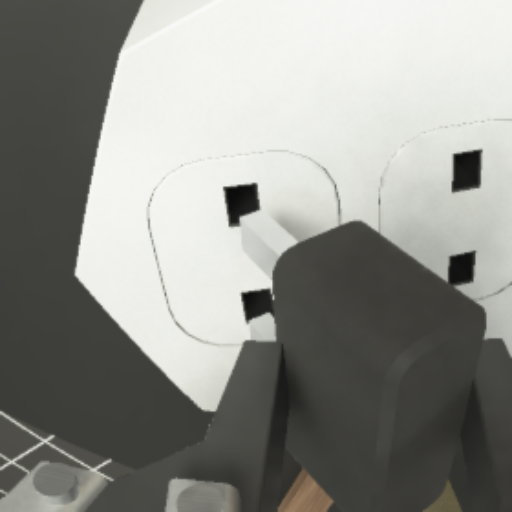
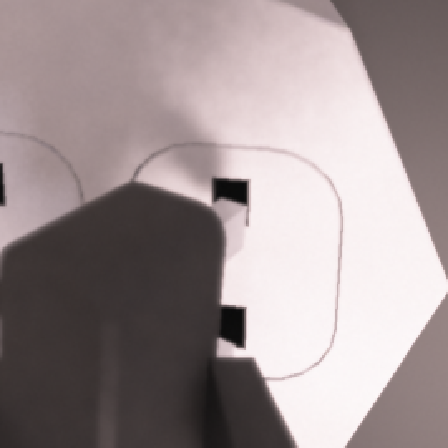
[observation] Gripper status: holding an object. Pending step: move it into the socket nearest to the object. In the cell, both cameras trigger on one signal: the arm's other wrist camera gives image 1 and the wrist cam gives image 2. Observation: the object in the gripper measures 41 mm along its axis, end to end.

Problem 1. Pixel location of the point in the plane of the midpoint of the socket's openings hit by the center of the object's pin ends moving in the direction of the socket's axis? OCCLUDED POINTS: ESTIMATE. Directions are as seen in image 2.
[229, 266]

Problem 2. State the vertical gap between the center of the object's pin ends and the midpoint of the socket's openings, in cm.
0.66

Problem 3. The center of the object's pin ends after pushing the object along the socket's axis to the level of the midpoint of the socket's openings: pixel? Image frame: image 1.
[250, 258]

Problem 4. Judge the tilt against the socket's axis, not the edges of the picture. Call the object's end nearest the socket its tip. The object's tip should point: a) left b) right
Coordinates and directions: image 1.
b

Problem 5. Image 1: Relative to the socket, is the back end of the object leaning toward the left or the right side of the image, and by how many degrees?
Toward the right side, 25 degrees

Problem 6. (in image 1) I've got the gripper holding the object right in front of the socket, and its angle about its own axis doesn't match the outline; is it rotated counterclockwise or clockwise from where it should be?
It's rotated 2° clockwise from where it should be.

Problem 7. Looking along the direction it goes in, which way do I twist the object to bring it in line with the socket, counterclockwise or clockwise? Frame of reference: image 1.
Twist it 2° counterclockwise.

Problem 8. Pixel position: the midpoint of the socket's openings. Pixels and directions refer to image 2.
[229, 265]

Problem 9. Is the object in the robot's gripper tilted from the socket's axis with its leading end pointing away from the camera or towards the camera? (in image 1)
Towards

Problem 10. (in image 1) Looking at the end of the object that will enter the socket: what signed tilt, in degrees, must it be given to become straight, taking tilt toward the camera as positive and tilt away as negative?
-5°

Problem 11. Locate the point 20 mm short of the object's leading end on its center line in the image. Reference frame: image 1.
[326, 355]

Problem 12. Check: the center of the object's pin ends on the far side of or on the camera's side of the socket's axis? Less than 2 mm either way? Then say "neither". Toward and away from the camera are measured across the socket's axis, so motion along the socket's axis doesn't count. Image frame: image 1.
neither

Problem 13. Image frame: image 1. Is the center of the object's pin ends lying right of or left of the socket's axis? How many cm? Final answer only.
0.00 cm

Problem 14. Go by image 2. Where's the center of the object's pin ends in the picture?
[228, 290]

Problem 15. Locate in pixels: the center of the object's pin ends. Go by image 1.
[254, 281]

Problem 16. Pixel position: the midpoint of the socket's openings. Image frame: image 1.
[250, 259]

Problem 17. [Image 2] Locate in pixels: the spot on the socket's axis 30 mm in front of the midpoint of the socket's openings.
[222, 412]

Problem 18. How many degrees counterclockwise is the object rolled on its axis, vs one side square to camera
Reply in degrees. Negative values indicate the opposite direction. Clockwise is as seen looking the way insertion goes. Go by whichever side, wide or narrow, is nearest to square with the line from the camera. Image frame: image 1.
-28

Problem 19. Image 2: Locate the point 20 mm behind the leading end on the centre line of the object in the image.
[155, 359]
